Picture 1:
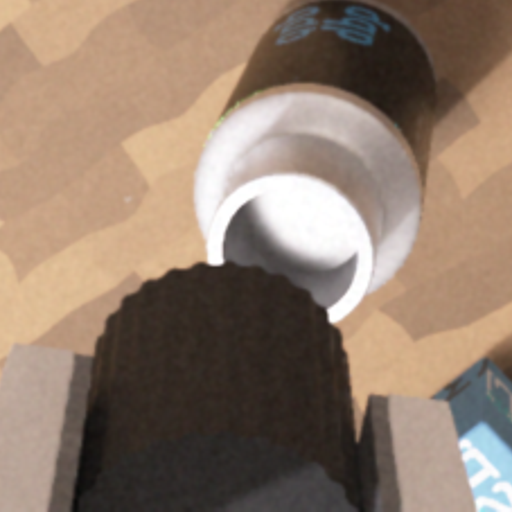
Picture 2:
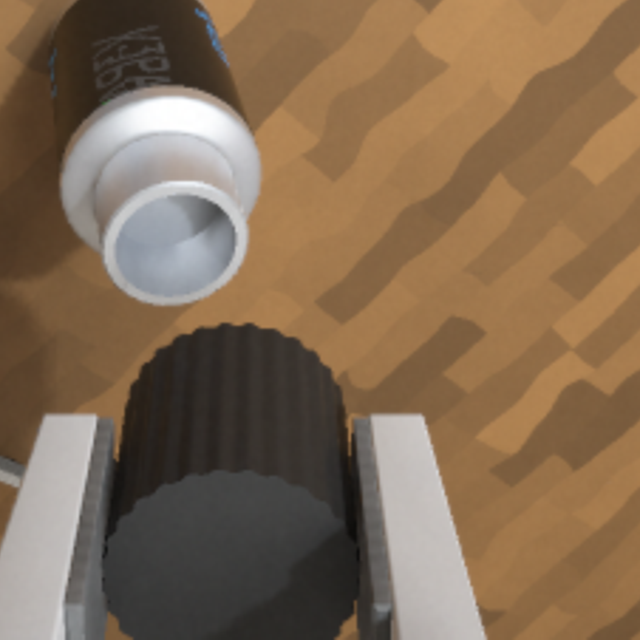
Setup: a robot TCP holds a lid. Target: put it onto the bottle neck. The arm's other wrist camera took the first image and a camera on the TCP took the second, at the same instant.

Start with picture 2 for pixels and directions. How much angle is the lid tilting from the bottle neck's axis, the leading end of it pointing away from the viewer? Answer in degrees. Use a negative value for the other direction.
7
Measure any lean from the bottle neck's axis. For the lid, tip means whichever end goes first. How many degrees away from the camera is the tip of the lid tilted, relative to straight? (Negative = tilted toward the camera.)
7°
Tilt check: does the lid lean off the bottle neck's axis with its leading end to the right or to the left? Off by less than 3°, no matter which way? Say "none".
right
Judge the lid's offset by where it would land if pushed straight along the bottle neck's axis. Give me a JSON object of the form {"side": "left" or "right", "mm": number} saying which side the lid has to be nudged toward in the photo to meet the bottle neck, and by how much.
{"side": "left", "mm": 2.8}
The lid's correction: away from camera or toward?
Toward the camera.
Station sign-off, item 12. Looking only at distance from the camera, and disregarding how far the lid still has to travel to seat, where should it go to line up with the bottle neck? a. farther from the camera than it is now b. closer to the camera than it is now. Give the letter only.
b
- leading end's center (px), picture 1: [220, 372]
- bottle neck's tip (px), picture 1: [289, 254]
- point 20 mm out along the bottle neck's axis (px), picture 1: [266, 327]
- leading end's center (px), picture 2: [235, 418]
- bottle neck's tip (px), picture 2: [176, 246]
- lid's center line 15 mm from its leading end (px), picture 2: [233, 499]
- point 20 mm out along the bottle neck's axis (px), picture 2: [194, 330]
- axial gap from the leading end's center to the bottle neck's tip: 35.4 mm
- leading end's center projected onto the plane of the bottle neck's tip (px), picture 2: [196, 255]
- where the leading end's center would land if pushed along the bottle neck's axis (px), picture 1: [268, 234]
